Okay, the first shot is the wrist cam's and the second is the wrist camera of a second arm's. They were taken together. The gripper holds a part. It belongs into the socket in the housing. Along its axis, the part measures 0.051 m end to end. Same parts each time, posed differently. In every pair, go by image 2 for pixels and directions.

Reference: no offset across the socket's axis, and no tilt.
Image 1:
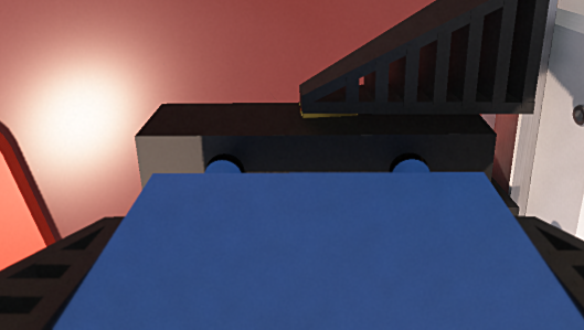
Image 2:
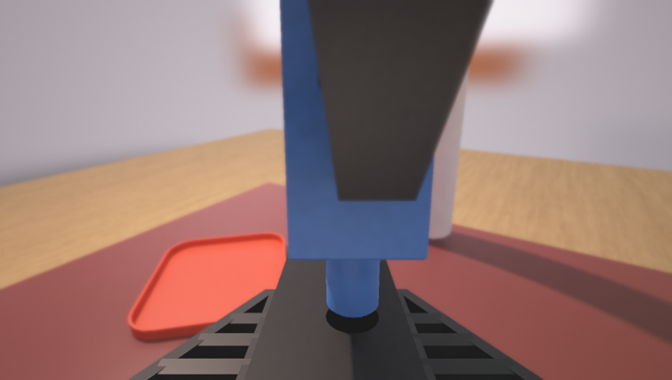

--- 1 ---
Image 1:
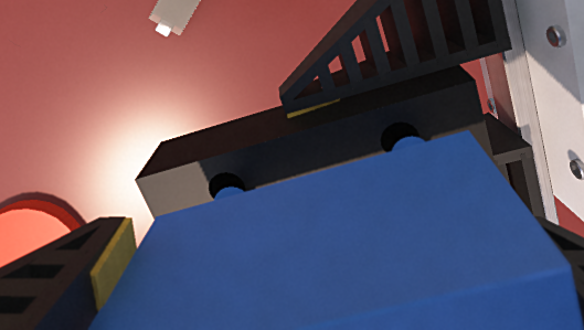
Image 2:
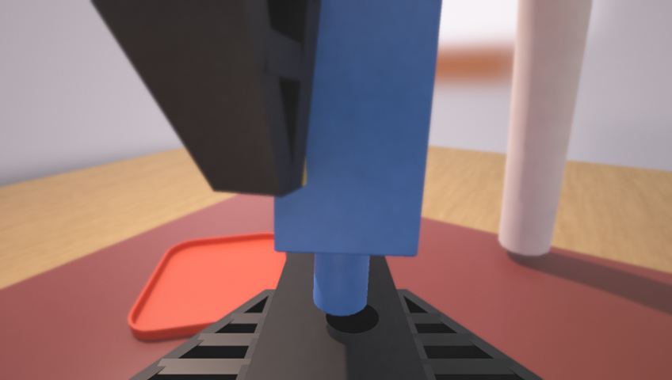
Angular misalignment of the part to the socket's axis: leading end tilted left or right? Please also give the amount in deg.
Left, 2°
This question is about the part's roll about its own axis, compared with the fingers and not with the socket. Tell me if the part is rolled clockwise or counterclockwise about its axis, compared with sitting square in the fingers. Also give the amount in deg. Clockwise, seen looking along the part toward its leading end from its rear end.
Counterclockwise, 18°
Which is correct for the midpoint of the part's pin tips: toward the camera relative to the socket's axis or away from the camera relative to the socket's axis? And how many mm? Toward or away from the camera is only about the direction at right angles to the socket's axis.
Toward, 1.3 mm
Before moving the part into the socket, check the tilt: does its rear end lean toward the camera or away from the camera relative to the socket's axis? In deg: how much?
Away, 1°

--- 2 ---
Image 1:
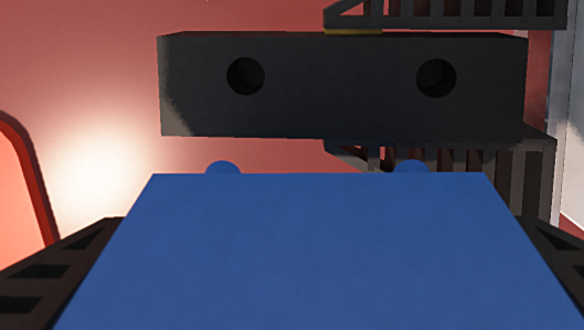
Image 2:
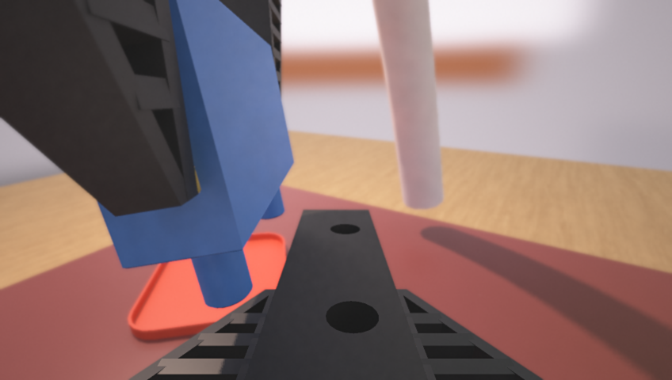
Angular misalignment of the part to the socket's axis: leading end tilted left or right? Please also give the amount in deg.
Right, 10°
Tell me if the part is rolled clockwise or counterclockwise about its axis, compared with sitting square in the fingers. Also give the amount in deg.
0°
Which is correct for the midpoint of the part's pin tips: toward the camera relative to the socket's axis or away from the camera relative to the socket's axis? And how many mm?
Away, 7.8 mm
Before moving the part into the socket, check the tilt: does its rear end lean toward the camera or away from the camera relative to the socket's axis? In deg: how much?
Toward, 2°

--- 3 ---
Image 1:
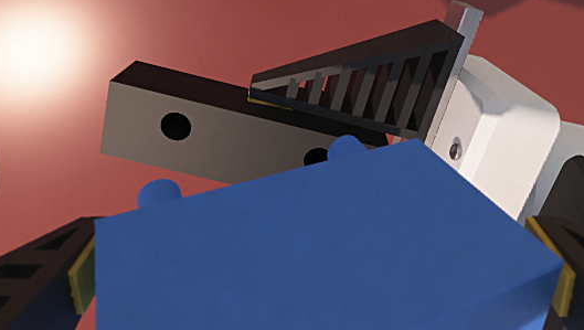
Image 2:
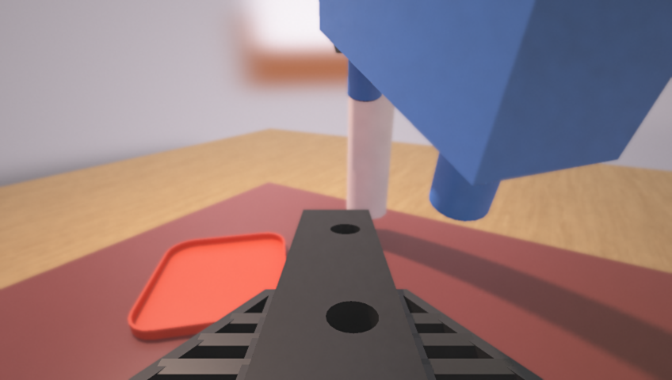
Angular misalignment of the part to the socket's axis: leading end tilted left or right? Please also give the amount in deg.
Left, 3°
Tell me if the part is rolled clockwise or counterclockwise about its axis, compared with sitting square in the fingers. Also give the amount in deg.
Clockwise, 2°
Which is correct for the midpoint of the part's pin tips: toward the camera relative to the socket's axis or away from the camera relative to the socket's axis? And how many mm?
Toward, 3.1 mm
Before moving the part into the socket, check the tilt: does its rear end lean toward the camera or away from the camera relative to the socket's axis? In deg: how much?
Toward, 25°
